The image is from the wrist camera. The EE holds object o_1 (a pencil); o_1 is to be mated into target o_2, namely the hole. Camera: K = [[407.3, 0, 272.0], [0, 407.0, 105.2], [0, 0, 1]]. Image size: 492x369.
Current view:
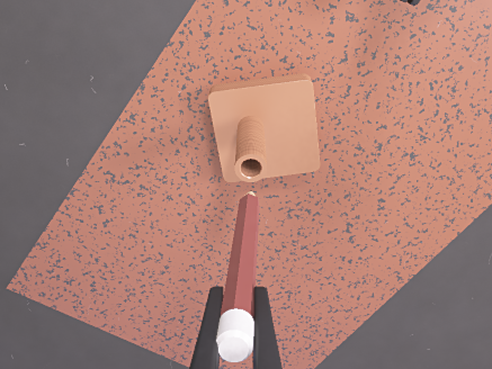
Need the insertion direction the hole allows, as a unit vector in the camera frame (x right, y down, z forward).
[-0.05, -0.37, 0.93]

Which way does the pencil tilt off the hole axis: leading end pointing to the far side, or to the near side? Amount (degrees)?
Far side, 10°

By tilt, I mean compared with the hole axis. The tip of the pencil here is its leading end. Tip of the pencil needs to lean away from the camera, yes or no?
No

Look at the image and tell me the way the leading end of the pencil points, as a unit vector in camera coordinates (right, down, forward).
[-0.01, -0.21, 0.98]

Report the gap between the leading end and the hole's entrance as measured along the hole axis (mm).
21.7 mm

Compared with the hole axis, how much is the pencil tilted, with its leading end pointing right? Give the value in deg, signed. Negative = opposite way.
3

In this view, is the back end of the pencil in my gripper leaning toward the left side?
Yes

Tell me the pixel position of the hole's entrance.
(250, 168)

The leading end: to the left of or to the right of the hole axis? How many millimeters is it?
0.0 mm

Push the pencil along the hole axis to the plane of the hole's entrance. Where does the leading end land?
(250, 167)

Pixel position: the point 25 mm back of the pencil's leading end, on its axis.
(248, 216)

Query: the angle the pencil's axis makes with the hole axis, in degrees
10°
